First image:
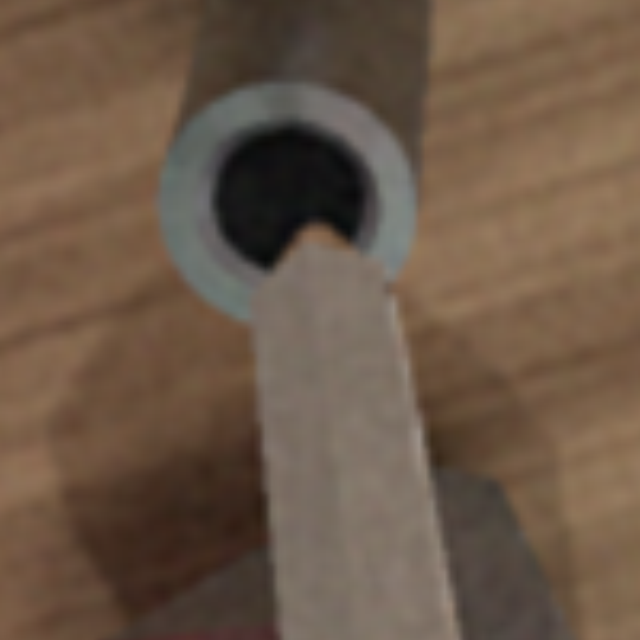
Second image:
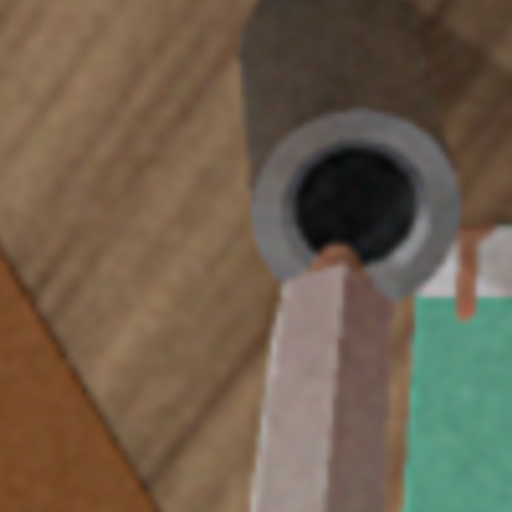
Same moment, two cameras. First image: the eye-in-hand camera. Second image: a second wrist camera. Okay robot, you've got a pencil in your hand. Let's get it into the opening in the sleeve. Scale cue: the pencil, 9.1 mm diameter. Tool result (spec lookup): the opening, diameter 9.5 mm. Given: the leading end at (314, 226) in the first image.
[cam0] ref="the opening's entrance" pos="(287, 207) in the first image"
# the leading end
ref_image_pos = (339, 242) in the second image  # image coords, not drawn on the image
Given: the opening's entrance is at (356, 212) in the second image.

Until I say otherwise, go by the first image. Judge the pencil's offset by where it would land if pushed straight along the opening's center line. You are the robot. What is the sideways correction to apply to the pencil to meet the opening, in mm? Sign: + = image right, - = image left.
-1.8 mm
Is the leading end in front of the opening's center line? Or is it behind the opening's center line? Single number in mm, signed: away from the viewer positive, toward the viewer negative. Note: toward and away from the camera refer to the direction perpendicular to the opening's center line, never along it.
-0.4
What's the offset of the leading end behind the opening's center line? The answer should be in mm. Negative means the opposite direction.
-0.4
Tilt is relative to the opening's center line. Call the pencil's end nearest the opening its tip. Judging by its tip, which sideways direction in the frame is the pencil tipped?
Left
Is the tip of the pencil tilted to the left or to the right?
The tip is tilted to the left.
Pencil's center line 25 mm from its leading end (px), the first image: (335, 380)
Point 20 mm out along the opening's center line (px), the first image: (267, 323)
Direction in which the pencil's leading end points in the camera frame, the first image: [-0.10, -0.45, 0.89]
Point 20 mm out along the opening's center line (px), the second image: (372, 303)
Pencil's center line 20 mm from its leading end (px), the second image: (329, 351)
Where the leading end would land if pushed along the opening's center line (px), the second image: (337, 226)
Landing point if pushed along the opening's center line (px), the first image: (317, 206)
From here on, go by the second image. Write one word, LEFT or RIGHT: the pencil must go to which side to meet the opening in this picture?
RIGHT
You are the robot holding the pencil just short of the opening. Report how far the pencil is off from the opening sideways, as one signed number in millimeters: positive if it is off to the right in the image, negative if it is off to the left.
-1.6 mm
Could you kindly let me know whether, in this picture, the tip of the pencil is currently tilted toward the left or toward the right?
The tip is tilted toward the right.
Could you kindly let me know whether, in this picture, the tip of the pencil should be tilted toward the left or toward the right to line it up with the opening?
The tip should be tilted toward the left.
